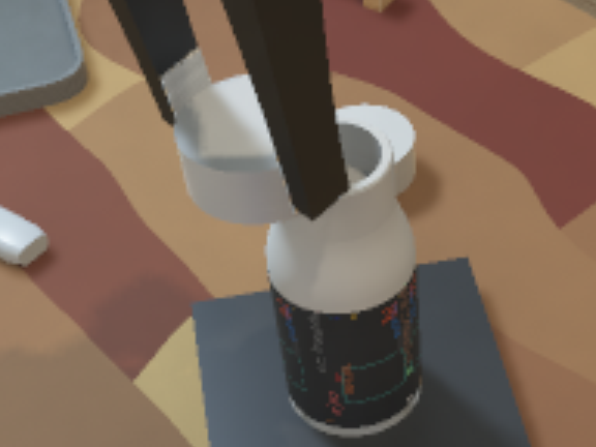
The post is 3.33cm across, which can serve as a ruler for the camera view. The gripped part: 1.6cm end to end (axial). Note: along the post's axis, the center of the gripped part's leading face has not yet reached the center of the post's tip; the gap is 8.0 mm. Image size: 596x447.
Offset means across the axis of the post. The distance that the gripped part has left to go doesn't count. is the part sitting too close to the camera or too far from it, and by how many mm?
too close to the camera, 14.0 mm

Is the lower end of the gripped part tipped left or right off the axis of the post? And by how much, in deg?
right, 1 degree

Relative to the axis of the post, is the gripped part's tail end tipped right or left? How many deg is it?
left, 1 degree
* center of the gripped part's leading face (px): x=264, y=173
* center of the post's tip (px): x=330, y=154
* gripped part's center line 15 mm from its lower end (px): x=255, y=124
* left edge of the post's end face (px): x=269, y=161
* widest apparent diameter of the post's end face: 121 px
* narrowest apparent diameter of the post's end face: 78 px
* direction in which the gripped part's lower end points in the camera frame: [0.05, 0.66, 0.75]
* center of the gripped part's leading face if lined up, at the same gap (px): x=327, y=130
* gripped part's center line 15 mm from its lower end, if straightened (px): x=257, y=125
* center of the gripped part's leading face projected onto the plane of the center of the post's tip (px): x=268, y=197
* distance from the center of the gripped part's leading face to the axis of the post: 2.22 cm
